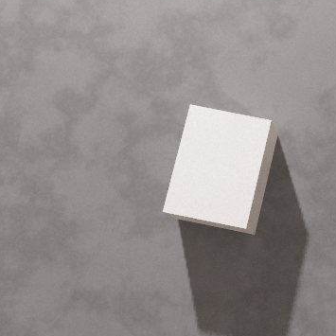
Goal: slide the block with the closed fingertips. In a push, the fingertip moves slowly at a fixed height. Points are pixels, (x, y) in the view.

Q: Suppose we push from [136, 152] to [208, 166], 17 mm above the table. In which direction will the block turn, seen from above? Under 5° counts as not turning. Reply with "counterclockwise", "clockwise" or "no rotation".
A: no rotation
